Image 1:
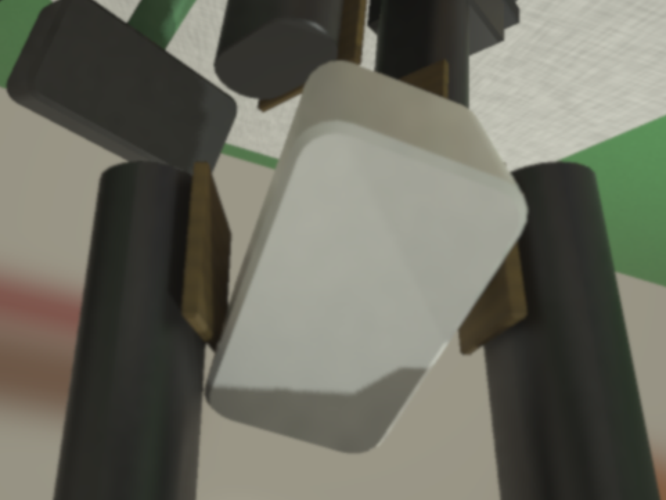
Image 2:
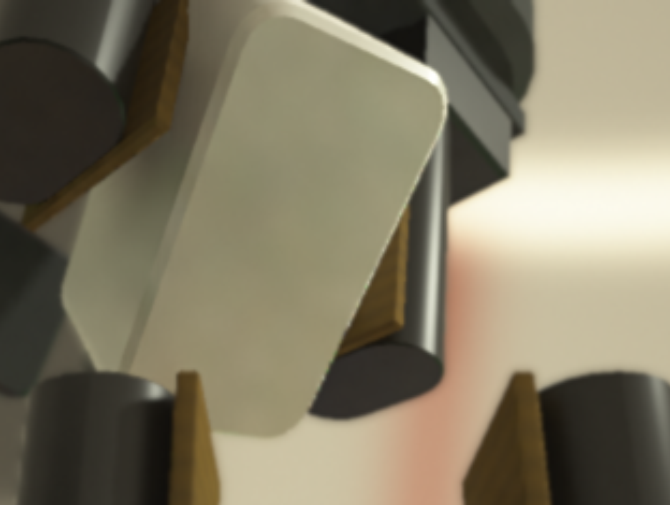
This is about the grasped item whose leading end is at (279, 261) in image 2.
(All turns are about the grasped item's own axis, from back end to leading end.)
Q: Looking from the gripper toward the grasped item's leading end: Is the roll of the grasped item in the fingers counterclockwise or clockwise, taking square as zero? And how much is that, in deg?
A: clockwise, 20°
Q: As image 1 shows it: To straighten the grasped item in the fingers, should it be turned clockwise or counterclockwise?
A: counterclockwise
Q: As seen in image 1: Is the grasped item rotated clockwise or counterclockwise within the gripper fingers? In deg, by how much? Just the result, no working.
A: clockwise, 20°
